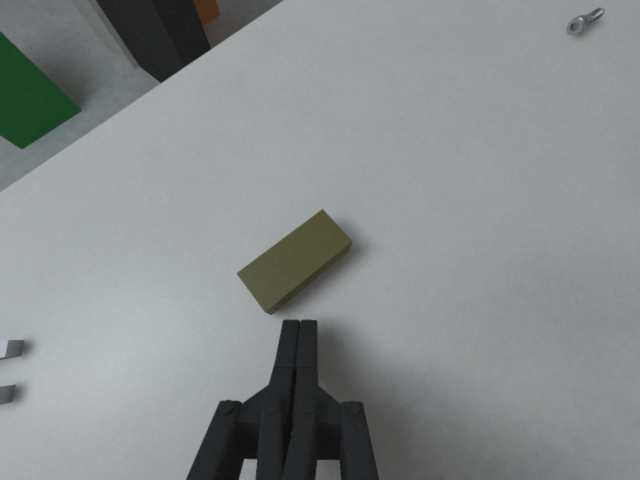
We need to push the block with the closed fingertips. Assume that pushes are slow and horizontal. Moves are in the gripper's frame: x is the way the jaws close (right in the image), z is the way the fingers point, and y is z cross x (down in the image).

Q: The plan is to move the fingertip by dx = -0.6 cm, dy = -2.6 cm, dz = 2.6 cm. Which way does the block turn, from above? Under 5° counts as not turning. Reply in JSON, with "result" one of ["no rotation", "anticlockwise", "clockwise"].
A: {"result": "clockwise"}
